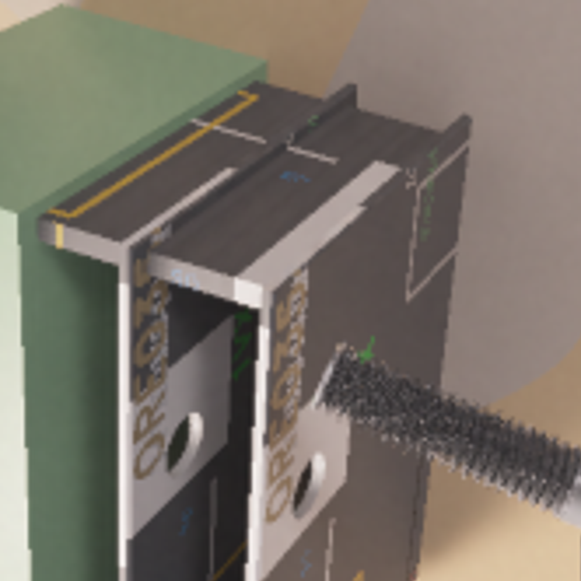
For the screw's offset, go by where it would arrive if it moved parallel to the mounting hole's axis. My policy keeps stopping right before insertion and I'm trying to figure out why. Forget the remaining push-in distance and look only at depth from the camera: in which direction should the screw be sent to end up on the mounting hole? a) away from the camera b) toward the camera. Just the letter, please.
a

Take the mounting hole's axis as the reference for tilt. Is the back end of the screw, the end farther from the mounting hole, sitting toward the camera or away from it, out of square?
Away from it

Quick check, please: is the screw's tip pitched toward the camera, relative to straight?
Yes

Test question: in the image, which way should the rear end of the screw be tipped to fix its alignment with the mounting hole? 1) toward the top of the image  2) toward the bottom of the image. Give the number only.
1

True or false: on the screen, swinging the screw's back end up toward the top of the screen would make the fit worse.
False

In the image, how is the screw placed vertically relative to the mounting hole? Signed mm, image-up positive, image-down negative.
+12.4 mm
